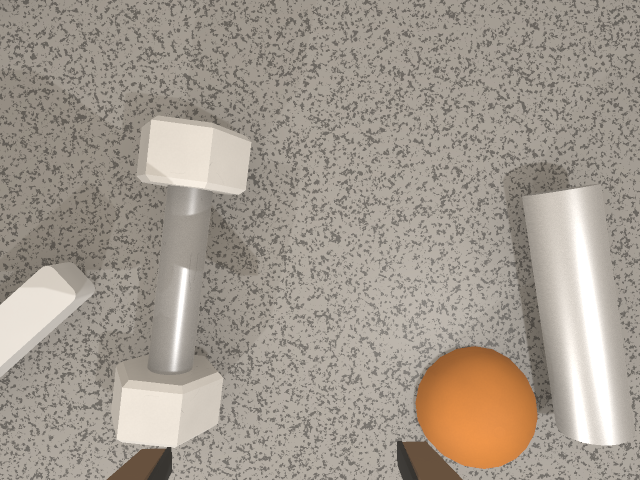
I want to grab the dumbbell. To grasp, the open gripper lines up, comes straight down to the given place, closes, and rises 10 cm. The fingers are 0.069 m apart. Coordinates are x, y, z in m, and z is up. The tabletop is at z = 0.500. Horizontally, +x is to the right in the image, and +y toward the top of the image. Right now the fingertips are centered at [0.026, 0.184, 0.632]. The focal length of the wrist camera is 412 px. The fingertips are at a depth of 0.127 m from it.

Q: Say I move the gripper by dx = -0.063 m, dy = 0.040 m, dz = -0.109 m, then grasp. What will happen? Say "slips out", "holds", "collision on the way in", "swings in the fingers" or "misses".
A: holds
